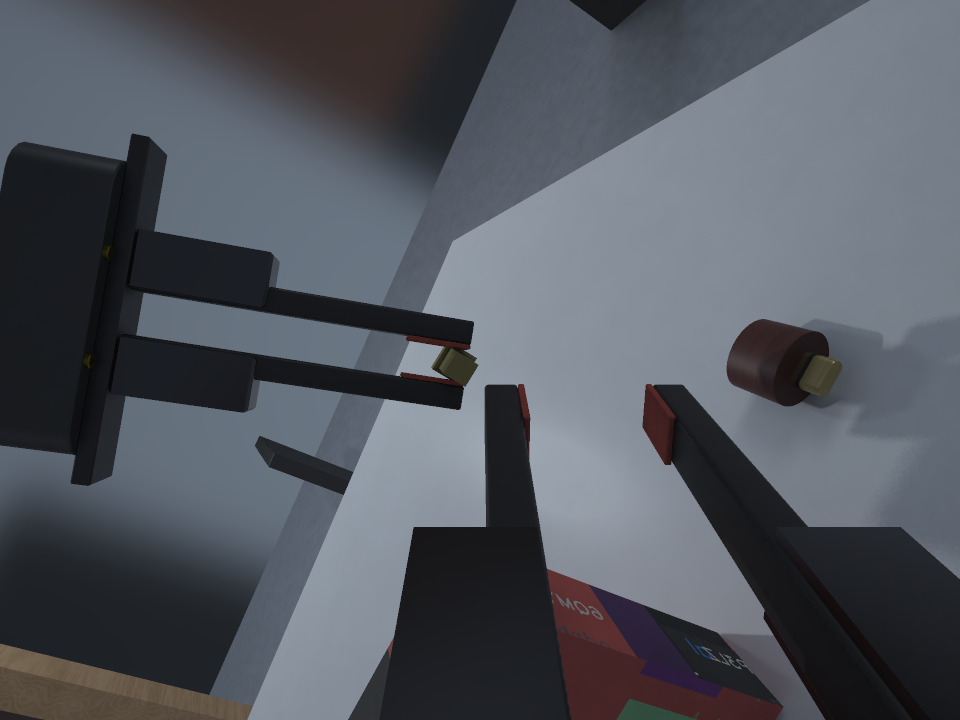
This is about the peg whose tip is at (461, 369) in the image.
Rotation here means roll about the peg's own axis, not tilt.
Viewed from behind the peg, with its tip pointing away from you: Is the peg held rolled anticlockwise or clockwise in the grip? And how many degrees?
22° anticlockwise
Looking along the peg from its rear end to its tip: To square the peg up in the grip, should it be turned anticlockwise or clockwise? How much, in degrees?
22° clockwise
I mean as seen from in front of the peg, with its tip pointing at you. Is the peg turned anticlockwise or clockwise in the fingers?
Clockwise
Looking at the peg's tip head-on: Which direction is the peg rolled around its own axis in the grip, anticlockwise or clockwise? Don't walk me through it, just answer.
Clockwise
